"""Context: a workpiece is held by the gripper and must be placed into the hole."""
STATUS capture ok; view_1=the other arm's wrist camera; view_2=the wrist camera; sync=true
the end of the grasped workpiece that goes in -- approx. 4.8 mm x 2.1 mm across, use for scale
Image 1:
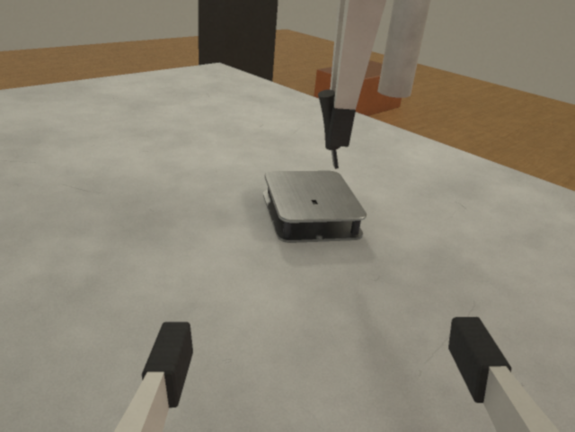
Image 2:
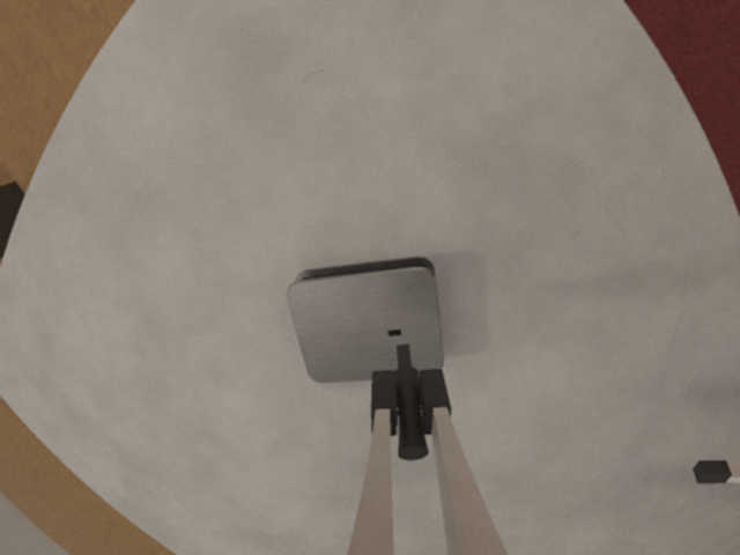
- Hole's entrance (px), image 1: (314, 202)
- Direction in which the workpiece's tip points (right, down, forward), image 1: [0.17, 0.78, 0.60]
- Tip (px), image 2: (402, 346)
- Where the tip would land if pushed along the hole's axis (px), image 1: (330, 206)
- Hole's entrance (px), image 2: (394, 332)
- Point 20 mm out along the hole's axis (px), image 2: (391, 358)
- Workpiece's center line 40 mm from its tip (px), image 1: (327, 101)
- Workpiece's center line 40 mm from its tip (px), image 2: (412, 441)
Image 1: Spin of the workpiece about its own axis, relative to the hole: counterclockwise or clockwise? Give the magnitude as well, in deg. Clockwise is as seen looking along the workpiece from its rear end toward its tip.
Hard to tell from this view: somewhere between 21 degrees clockwise and 7 degrees counterclockwise. I'd look again from closer, or from another side.
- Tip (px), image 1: (335, 166)
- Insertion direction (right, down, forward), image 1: [-0.08, 0.86, 0.50]
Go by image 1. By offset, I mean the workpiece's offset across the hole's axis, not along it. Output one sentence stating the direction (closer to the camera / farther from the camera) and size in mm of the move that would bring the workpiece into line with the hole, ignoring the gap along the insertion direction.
Move it 2.8 mm farther from the camera.
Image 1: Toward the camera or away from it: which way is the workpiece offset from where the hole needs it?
Toward
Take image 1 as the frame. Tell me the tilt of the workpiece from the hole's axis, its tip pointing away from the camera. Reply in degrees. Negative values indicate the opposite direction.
+9
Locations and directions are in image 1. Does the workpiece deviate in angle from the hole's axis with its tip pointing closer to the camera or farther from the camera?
Farther
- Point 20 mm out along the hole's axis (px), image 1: (318, 171)
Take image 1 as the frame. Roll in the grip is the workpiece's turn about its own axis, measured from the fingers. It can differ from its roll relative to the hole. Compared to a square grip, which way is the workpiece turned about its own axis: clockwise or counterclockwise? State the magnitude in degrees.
Can't tell exactly from this view: somewhere between 14 degrees clockwise and 15 degrees counterclockwise. A closer look or another angle would help.
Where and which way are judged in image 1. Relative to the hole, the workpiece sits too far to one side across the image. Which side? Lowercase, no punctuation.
right
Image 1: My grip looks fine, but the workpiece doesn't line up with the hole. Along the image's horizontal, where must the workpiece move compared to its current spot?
To the left of it.
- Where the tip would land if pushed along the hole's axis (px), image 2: (405, 314)
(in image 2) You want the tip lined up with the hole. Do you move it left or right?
Left
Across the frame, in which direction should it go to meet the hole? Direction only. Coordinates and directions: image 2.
left
